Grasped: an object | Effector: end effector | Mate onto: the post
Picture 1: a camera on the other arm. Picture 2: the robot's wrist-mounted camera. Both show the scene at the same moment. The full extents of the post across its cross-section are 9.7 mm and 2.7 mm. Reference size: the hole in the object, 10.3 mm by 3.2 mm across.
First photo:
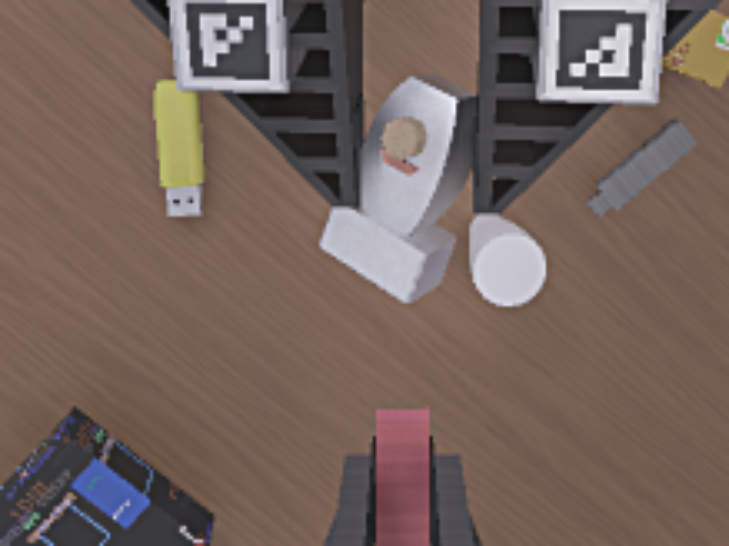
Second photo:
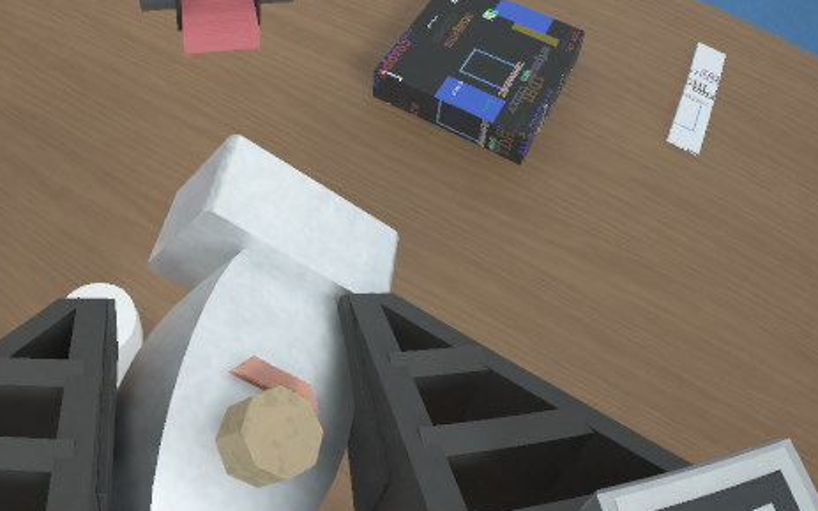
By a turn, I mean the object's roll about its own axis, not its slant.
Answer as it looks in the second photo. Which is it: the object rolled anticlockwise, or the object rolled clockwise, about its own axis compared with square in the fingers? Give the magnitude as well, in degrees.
26 deg clockwise

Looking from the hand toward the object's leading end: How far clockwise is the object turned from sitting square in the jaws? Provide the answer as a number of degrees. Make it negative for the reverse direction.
+26

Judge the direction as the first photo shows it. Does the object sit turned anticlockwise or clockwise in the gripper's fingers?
clockwise
